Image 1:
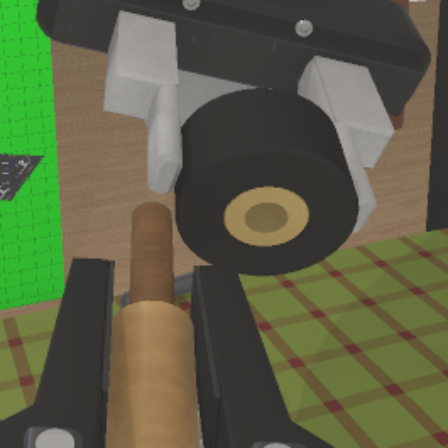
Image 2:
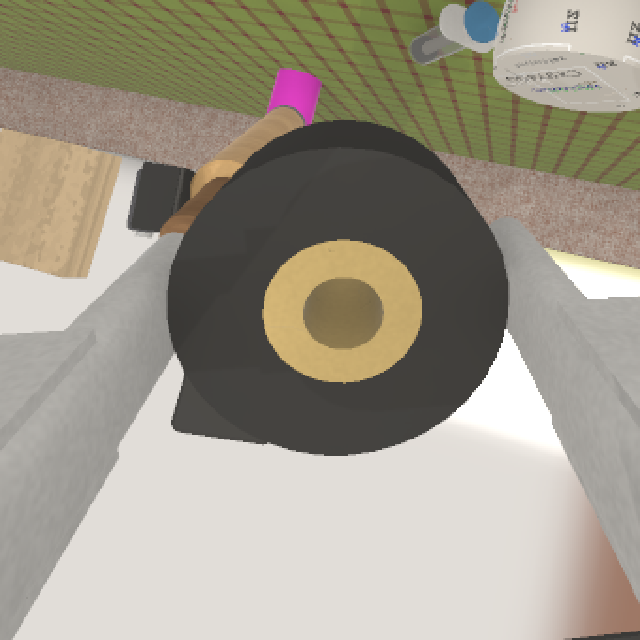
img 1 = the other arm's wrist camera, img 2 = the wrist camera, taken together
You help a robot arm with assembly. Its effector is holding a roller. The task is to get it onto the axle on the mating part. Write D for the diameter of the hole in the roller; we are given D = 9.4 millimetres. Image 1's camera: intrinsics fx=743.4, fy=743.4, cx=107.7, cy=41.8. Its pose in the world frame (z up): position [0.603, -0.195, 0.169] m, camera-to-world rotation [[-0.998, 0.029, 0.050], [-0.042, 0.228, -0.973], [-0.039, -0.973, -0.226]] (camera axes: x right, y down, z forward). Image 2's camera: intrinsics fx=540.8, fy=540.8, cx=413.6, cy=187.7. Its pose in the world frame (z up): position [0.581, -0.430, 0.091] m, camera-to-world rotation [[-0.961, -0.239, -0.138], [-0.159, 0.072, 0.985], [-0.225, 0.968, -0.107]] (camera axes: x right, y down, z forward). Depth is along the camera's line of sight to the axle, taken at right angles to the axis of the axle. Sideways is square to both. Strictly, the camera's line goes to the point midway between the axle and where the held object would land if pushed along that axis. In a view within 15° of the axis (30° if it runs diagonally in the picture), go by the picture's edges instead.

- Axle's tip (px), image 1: (151, 212)
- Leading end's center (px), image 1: (266, 217)
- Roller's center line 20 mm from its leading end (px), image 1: (255, 156)
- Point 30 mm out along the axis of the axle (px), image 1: (151, 121)
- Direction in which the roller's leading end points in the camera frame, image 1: [-0.05, 0.54, -0.84]
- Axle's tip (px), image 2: (184, 242)
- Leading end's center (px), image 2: (347, 247)
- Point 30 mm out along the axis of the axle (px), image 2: (94, 345)
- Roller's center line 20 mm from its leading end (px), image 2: (343, 311)
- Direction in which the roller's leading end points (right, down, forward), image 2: [-0.10, -0.27, 0.96]
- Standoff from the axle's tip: 5.1 mm
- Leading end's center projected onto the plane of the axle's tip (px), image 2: (347, 236)
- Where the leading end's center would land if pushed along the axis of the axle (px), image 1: (269, 235)

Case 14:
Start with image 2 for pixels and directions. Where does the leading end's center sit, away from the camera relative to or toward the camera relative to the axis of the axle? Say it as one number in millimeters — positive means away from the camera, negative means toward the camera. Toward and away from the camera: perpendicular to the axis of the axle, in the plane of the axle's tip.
-11.8

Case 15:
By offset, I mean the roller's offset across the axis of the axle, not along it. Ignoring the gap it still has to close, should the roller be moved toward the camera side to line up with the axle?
No

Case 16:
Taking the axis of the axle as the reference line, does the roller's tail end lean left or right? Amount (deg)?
0 deg

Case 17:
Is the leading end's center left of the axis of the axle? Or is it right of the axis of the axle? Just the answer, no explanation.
Right

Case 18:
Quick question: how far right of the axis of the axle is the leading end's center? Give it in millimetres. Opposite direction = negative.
+22.9
